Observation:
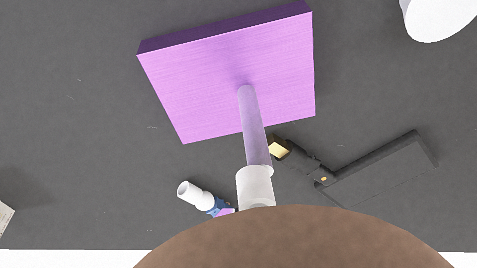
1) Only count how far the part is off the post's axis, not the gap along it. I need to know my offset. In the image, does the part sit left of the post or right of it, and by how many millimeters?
Left of it, 4.5 mm
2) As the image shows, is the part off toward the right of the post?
No
